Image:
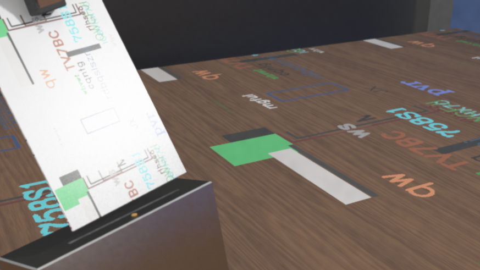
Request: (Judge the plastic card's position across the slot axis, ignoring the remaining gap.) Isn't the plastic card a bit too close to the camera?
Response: Yes
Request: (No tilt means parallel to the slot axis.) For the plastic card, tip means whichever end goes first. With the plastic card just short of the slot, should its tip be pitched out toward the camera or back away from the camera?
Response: Back away from the camera
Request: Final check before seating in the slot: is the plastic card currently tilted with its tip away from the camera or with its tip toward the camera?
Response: It is tilted with its tip 15.3° toward the camera.
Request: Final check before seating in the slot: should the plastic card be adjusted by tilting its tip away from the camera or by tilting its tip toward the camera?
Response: It should be adjusted by tilting its tip 15.3° away from the camera.
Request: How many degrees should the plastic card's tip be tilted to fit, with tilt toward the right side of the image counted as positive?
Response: -13.3°
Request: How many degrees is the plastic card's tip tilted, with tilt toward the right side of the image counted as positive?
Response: 13.3°
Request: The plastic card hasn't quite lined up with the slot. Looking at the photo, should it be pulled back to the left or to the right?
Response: It should be pulled back to the left.
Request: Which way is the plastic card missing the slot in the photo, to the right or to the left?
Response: It's missing it to the right.
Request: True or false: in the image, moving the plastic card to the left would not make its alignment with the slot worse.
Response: True
